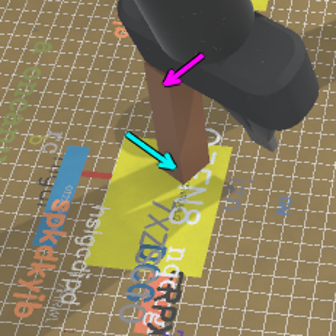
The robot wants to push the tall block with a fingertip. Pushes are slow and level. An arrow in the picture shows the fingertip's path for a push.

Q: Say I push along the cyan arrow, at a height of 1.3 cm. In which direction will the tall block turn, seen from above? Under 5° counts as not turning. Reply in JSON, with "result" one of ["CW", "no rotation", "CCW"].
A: {"result": "CCW"}
